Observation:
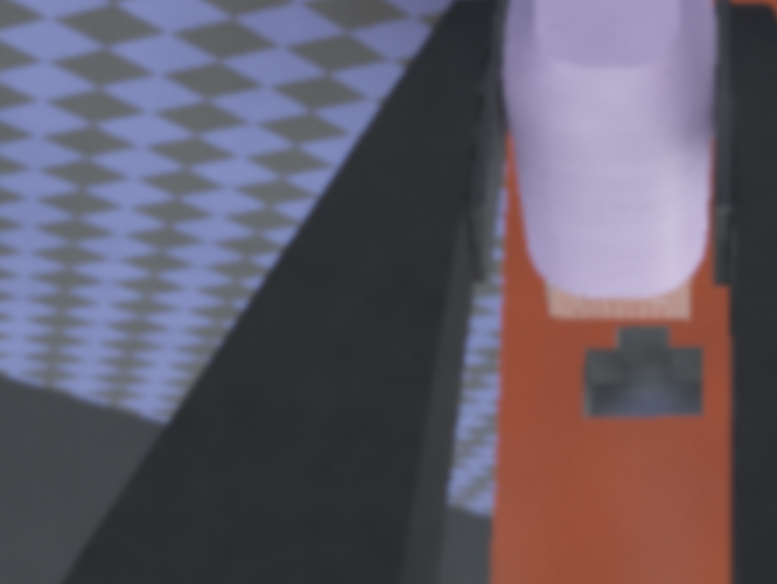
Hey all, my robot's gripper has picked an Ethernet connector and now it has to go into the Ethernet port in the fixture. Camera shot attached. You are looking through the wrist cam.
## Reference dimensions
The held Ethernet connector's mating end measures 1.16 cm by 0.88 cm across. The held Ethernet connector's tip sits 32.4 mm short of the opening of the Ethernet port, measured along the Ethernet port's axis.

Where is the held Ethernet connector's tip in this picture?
[621, 282]
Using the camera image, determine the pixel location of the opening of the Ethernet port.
[643, 381]
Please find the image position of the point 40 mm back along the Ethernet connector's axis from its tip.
[611, 63]
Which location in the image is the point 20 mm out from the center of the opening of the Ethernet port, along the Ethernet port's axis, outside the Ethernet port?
[636, 328]
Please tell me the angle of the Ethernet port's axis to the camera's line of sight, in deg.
14°
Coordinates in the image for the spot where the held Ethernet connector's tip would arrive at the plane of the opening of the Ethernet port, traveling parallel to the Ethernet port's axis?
[635, 375]
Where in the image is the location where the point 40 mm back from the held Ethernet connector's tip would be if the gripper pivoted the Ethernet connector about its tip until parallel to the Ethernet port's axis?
[594, 105]
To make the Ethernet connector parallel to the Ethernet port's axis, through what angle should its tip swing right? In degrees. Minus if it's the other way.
1
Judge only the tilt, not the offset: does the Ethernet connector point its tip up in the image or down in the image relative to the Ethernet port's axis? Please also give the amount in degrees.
Down, 4°
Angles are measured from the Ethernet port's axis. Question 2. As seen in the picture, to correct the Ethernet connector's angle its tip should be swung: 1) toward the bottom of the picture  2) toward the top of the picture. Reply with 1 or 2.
2
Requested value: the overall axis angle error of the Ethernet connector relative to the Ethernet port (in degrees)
5°
